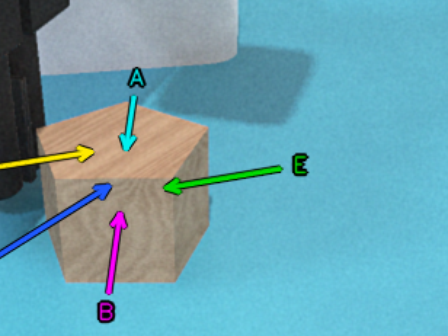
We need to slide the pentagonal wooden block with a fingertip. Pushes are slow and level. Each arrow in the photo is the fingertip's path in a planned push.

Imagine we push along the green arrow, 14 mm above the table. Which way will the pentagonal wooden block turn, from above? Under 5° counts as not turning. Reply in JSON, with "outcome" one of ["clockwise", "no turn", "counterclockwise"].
{"outcome": "no turn"}
